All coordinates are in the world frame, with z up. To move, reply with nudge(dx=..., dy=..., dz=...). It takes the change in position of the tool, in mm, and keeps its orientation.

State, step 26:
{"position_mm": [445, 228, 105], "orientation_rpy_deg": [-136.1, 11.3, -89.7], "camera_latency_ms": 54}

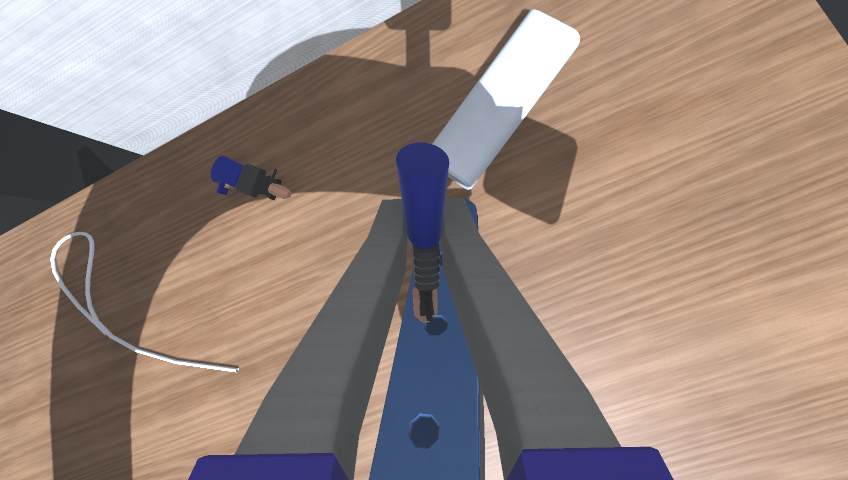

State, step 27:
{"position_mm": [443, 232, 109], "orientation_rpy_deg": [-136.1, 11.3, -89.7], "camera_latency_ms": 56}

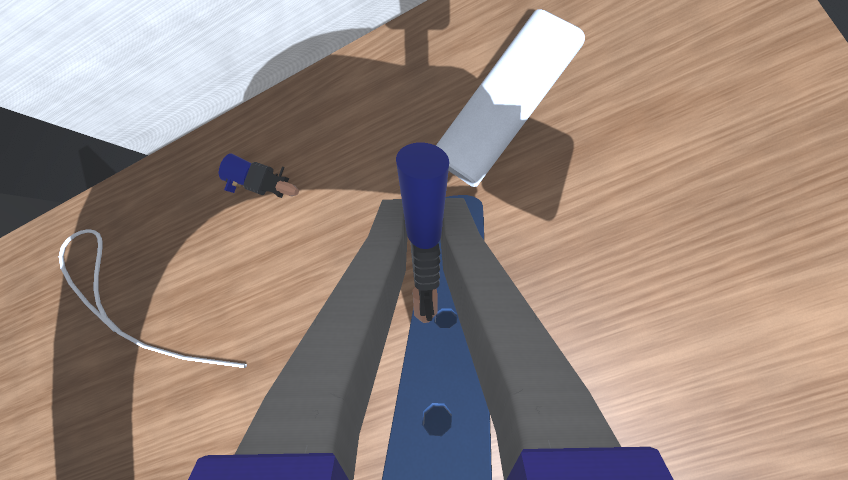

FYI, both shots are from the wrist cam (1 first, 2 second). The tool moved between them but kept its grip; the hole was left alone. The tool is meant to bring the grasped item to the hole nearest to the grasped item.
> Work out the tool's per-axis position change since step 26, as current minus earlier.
[-2, 4, 4]

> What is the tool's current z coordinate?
109 mm

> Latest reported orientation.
[-136.1, 11.3, -89.7]

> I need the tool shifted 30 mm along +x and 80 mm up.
nudge(dx=30, dy=0, dz=80)
